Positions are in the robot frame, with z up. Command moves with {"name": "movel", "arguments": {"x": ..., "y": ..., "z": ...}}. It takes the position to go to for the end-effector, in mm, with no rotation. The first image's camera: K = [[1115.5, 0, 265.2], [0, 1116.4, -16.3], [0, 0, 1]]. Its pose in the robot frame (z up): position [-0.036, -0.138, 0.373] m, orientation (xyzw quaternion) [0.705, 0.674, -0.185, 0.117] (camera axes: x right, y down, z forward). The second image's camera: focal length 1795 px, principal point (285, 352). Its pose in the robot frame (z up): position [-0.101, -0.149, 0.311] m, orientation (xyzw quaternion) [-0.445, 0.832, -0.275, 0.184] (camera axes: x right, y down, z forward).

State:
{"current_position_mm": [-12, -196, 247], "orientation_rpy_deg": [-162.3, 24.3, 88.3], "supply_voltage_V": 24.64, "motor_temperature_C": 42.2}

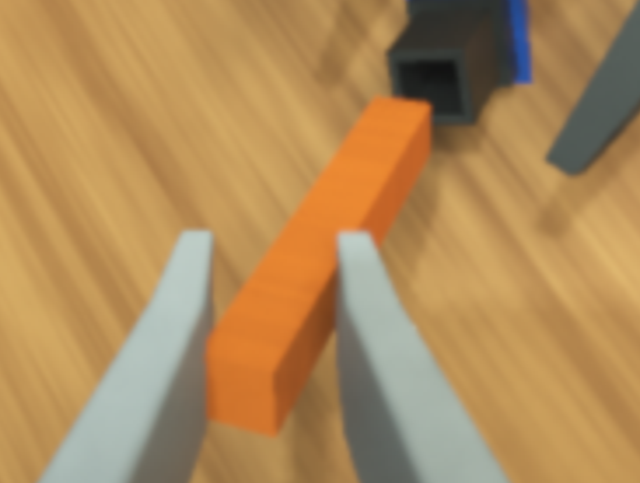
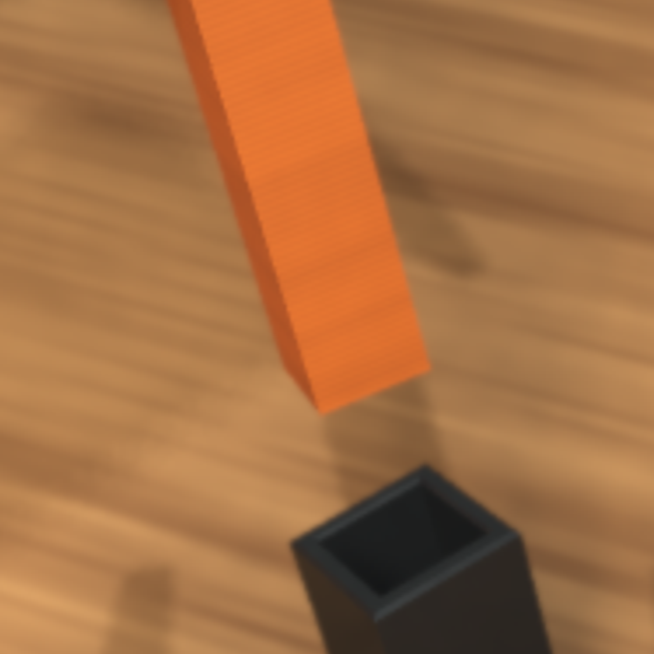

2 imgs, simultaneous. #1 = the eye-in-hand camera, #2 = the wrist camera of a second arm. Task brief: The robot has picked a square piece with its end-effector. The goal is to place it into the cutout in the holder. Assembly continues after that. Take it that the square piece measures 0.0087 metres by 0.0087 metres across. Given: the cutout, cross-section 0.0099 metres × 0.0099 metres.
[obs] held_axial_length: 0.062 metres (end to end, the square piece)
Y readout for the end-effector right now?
-196 mm
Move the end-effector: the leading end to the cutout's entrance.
{"name": "movel", "arguments": {"x": -18, "y": -196, "z": 231}}
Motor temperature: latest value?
42.2 C
